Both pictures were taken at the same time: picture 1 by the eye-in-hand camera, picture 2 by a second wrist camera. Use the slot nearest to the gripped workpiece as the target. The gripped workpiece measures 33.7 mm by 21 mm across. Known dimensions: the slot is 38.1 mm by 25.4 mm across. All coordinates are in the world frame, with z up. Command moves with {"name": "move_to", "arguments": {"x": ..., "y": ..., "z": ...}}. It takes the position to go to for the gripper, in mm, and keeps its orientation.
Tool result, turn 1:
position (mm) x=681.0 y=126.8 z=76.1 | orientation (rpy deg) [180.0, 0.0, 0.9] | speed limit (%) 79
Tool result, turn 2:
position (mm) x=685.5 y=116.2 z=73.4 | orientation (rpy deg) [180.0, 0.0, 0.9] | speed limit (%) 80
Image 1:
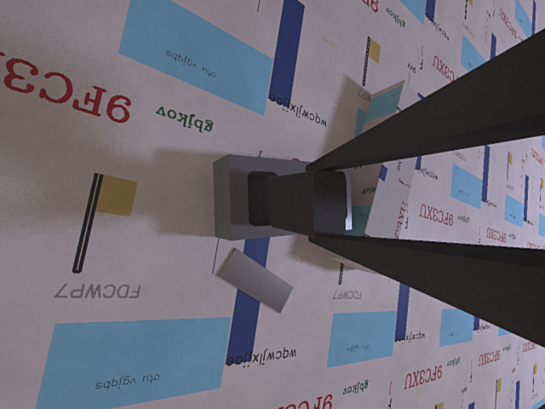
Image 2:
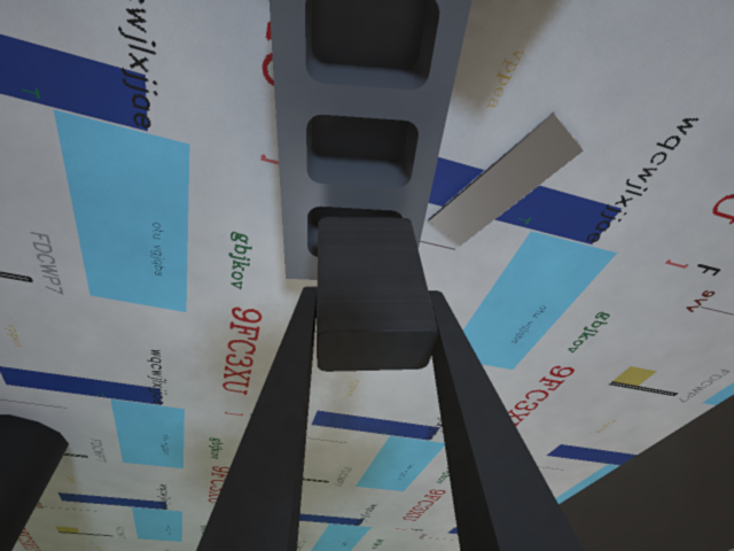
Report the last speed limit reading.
80%

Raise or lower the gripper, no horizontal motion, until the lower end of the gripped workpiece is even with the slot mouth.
{"name": "move_to", "arguments": {"x": 685.5, "y": 116.2, "z": 60.4}}

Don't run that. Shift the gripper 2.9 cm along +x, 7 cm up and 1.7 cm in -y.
{"name": "move_to", "arguments": {"x": 714.5, "y": 99.2, "z": 143.4}}

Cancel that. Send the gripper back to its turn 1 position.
{"name": "move_to", "arguments": {"x": 681.0, "y": 126.8, "z": 76.1}}
